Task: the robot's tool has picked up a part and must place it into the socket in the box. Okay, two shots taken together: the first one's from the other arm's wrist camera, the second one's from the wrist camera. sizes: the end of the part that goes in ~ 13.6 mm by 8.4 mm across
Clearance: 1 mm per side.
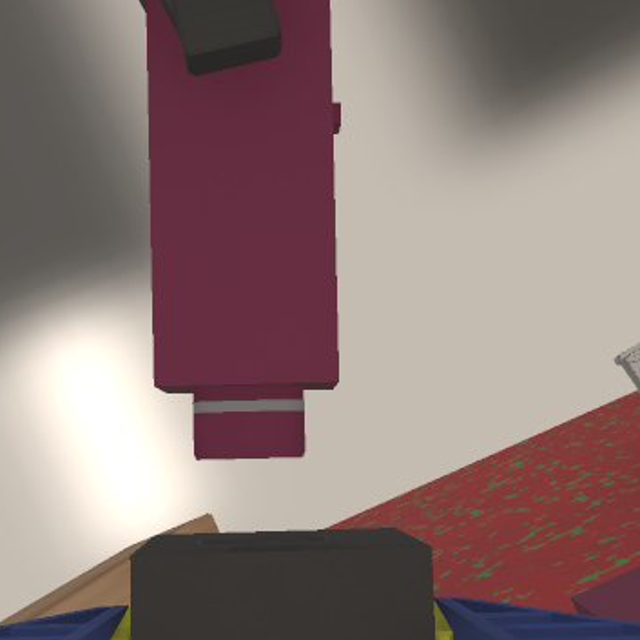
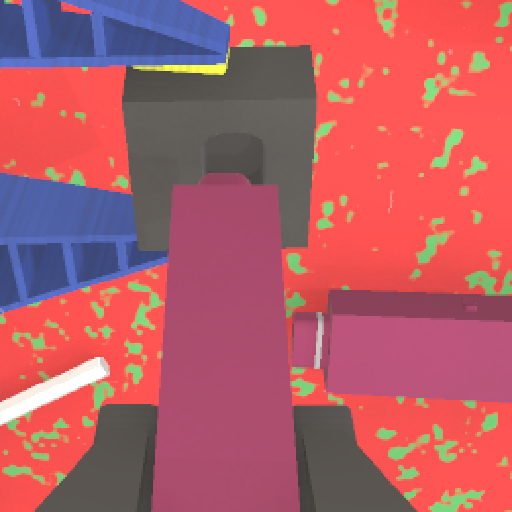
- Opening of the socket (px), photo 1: [263, 539]
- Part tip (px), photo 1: [250, 458]
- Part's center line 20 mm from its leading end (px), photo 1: [246, 297]
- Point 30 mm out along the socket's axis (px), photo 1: [257, 298]
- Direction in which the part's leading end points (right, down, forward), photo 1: [0.03, 1.00, -0.10]
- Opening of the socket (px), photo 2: [233, 172]
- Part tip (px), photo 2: [224, 203]
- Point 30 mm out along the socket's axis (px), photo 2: [235, 297]
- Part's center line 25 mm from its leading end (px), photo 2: [224, 315]
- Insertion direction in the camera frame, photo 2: [0.00, -0.74, 0.67]
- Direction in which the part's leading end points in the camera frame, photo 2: [0.00, -0.74, 0.67]
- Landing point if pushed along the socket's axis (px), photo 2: [224, 165]
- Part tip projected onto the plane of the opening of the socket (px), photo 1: [252, 540]
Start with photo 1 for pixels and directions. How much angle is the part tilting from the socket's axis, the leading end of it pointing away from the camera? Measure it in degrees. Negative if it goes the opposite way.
0
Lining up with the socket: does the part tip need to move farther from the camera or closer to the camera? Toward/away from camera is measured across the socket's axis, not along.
Farther
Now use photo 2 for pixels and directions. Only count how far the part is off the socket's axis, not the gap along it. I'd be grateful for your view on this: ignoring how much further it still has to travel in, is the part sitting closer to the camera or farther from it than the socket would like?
closer
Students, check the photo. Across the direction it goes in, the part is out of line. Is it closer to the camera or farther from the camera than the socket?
Closer
